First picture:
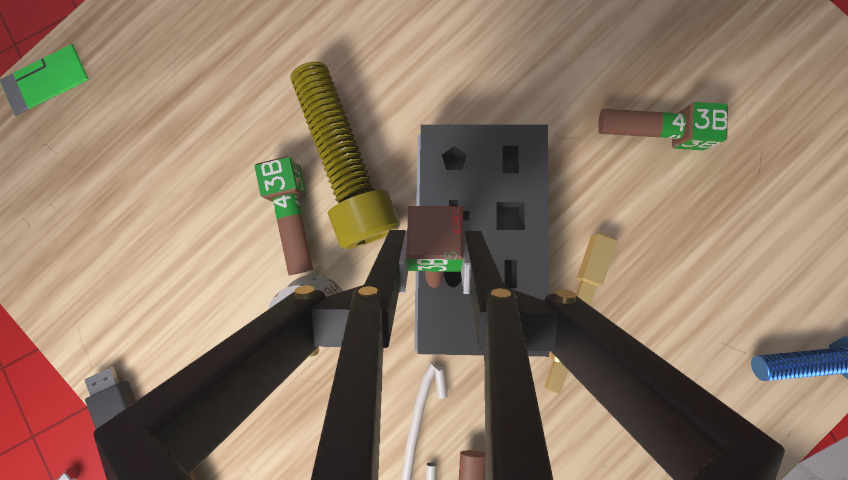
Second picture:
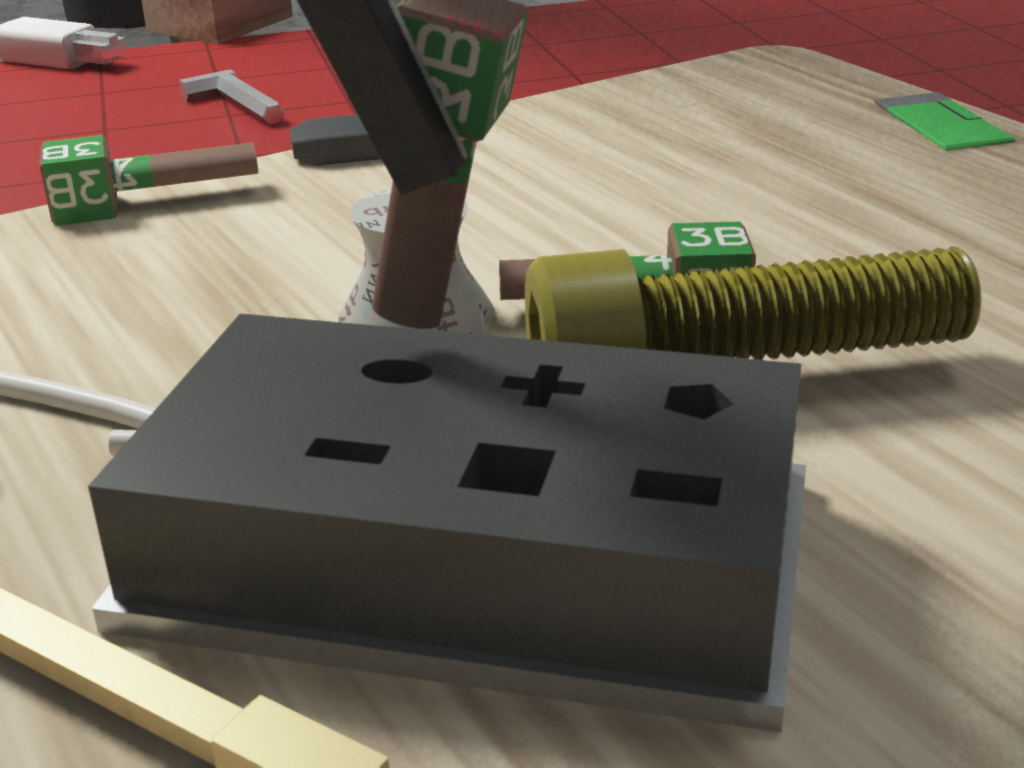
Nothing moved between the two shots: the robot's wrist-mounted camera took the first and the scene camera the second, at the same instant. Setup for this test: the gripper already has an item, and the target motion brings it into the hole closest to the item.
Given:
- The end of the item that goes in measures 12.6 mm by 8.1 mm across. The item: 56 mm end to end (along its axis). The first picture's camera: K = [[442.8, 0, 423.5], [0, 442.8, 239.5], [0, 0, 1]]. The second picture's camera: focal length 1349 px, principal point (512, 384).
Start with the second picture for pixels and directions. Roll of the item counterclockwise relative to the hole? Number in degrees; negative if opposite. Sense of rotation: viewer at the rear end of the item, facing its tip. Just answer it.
0
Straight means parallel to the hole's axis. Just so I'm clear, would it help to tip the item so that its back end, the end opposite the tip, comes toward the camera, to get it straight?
No
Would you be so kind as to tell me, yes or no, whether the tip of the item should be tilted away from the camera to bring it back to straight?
No
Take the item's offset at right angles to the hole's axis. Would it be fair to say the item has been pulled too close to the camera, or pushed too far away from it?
pushed
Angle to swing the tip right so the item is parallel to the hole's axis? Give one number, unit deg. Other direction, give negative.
+12
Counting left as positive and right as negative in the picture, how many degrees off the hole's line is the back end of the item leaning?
-12°
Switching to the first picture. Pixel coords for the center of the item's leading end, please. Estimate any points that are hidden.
(434, 273)
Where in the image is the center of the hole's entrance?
(453, 273)
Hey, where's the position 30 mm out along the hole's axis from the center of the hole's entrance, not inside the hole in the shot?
(455, 272)
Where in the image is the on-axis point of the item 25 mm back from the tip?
(434, 258)
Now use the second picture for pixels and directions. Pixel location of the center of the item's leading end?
(406, 314)
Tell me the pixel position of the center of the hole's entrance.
(396, 371)
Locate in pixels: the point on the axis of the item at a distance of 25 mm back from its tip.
(429, 187)
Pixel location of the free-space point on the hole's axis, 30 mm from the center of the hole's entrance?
(383, 211)
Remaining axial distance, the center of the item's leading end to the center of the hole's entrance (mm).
6.9 mm
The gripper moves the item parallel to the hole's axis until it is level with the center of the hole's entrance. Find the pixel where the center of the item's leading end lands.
(408, 348)
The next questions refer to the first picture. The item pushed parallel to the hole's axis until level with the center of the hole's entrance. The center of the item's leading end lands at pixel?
(434, 273)
